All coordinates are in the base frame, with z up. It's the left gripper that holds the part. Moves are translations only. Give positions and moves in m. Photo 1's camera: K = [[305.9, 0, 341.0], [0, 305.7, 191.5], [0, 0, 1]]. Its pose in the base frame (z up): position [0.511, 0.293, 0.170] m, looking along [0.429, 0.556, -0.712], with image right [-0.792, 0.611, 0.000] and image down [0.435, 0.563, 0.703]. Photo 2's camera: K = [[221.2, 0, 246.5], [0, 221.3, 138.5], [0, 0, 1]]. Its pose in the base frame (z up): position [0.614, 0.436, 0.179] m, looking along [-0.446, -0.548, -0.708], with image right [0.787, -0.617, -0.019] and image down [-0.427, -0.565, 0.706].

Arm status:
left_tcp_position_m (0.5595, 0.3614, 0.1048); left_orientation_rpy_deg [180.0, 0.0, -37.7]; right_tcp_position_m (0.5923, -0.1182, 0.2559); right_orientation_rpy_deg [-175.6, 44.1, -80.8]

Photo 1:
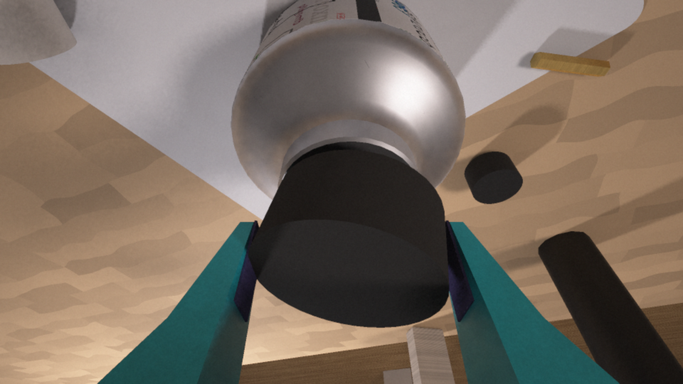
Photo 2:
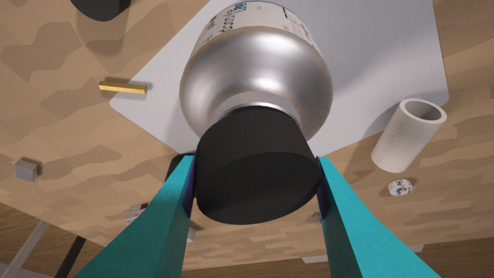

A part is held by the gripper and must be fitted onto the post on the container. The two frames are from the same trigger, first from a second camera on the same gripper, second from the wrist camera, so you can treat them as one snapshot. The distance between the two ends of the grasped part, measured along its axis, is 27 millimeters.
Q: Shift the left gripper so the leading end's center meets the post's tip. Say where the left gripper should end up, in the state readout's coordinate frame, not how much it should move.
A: (0.5618, 0.3594, 0.0959)
